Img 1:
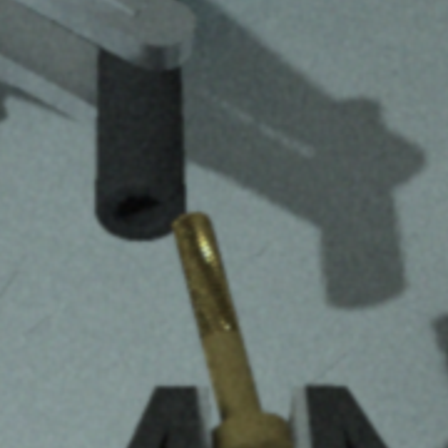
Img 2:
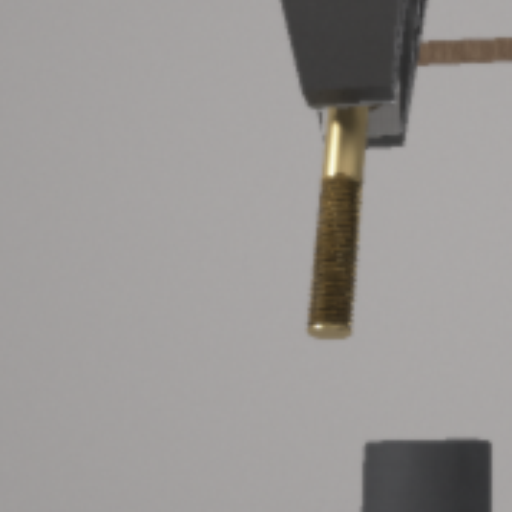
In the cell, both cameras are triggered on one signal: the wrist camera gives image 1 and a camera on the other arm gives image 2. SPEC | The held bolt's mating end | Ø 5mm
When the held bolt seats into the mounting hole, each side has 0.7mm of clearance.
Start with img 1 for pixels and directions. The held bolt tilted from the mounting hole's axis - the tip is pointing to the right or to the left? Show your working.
Tip at [191, 223]
30 mm back along its center line: [245, 430]
If it were straight, that would be at [199, 432]
The difference has a component of 45.9 px to the right
At about 9.14 px/mm, that's 45.9 / 9.14 = 5.0 mm
Its back end leans asin(5.0 / 30) = 10° that way, so its tip points to the left
Answer: Left
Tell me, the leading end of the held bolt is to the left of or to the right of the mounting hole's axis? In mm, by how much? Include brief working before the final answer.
Tip at [191, 223], mounting hole at [140, 213]
Gap along the axis ≈ 11.4 mm
Pushed straight in, it lands at [189, 156]
Its miss has a component of 49.4 px to the right
Scale that way ≈ 7.6 px/mm
Offset = 49.4 / 7.6 = 6.5 mm
Answer: Right, 6.5 mm
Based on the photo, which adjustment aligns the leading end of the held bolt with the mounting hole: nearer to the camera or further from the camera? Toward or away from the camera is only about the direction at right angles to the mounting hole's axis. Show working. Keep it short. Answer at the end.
Img 1: tip at [191, 223], mounting hole at [140, 213]
Img 2: tip at [329, 333], mounting hole at [428, 440]
Let g be the gap along the axis, d the offset away from img 1's camera, and s the offset to the right in img 1
s ≈ 6.5 mm
In img 1 it looks 1.2 mm out along the axis: 0.75 g + 0.66 d - 0.02 s = 1.2
In img 2 it looks -10.8 mm across the axis (right is positive): 1.0 d + 0.01 s = -10.8
Solving: g = 11.3 mm, d = -10.9 mm
Answer: Further
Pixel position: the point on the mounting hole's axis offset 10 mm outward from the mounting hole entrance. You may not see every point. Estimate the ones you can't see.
[141, 271]
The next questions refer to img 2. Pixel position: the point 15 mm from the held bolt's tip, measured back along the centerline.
[340, 207]
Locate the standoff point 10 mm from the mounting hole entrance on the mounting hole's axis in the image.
[429, 338]
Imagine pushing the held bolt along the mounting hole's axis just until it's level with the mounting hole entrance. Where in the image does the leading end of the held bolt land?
[324, 443]
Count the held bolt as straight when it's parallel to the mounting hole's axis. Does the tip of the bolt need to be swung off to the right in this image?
Yes.
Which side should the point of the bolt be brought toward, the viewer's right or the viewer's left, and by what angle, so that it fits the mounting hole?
The viewer's right, 2°
